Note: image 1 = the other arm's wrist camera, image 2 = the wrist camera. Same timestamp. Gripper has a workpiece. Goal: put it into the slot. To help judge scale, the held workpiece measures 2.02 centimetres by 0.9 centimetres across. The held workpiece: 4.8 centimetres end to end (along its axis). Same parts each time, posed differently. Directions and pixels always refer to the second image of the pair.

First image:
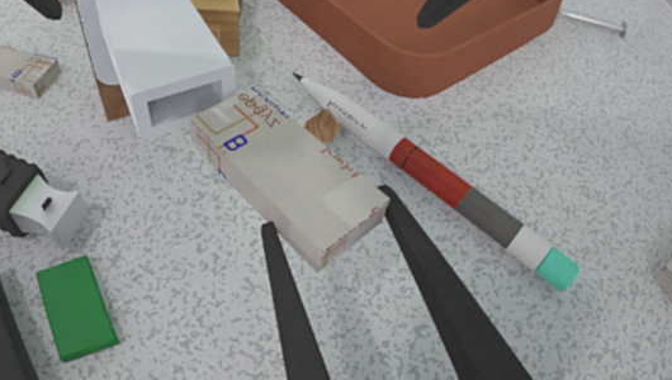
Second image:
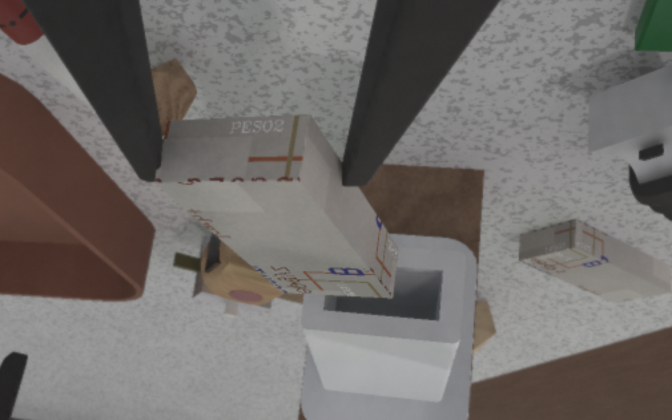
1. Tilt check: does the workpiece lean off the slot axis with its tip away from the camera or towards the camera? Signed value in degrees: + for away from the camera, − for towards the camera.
-1
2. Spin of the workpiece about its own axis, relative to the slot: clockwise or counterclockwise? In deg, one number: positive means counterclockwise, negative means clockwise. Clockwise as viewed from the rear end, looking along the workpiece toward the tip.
-2
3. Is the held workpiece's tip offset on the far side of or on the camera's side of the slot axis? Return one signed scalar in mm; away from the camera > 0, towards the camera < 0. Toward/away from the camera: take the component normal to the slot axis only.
1.9
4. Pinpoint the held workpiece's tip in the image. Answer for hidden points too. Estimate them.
(339,271)
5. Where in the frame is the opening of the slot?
(383,290)
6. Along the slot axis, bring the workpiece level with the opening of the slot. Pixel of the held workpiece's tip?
(341,284)

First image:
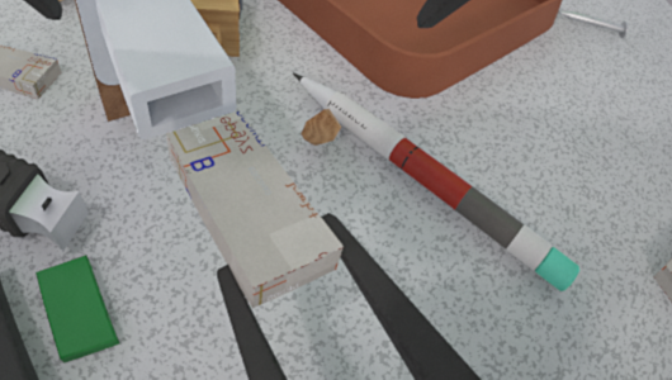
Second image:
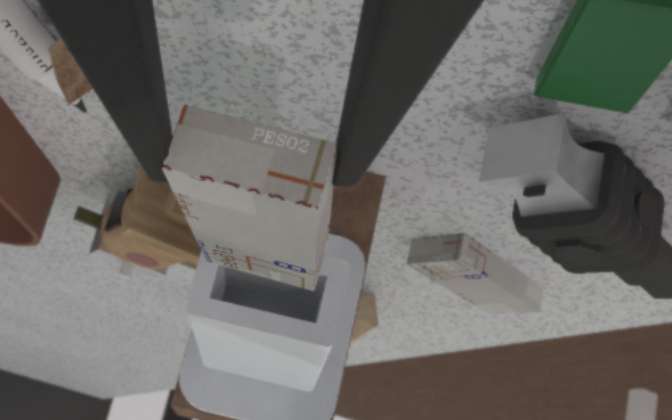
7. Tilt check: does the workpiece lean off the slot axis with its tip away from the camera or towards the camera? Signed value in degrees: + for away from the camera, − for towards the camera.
4
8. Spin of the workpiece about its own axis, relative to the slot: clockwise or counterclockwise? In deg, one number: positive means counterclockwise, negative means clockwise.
-3
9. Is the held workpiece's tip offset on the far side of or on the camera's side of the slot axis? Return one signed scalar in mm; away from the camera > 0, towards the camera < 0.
3.7
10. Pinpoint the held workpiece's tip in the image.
(267,253)
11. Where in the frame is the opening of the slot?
(268,287)
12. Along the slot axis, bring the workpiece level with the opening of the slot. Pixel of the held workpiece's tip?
(266,268)

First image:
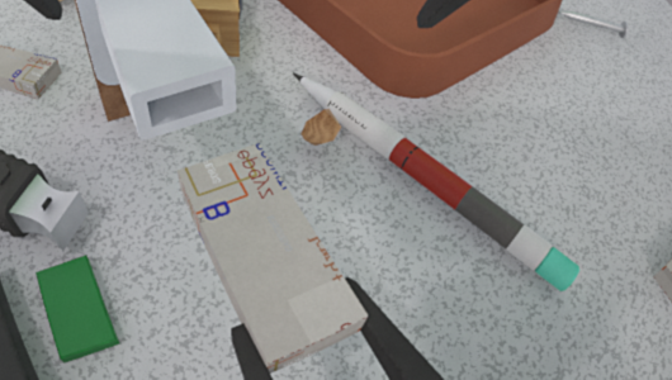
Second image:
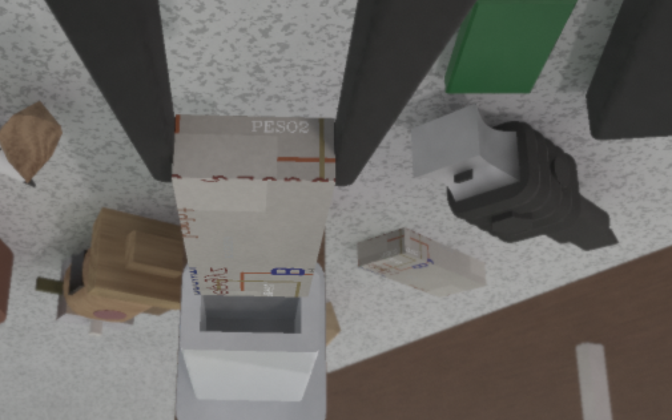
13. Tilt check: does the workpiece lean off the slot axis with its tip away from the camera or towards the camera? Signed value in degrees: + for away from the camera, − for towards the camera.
0
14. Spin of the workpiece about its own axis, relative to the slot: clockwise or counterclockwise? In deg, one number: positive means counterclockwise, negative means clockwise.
0
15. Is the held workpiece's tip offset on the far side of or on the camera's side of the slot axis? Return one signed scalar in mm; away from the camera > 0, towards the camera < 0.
0.0
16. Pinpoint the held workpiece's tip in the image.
(251,272)
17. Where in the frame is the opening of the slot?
(250,310)
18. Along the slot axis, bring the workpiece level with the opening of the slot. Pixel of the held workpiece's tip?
(250,310)

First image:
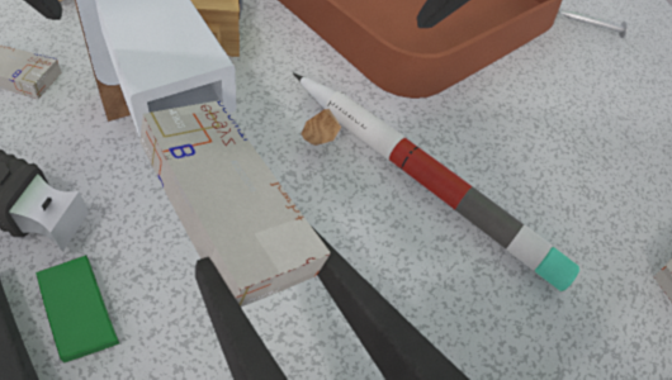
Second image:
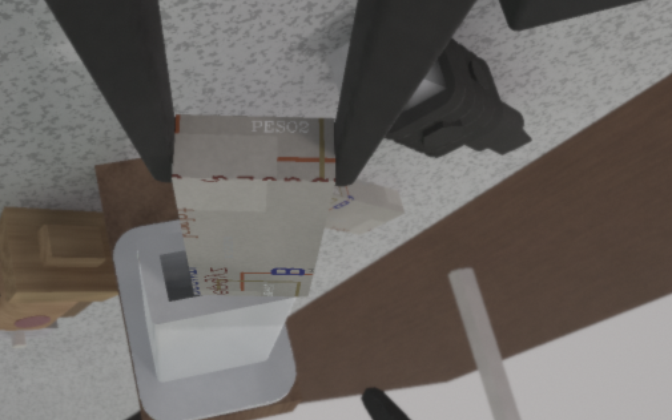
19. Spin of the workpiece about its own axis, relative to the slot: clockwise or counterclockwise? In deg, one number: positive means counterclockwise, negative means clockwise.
-14
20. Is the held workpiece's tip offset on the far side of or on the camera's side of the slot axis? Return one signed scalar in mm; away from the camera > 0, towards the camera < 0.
-3.0
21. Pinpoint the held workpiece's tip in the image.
(251,272)
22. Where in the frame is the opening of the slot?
(217,268)
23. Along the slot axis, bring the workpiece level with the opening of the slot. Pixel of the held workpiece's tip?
(246,289)
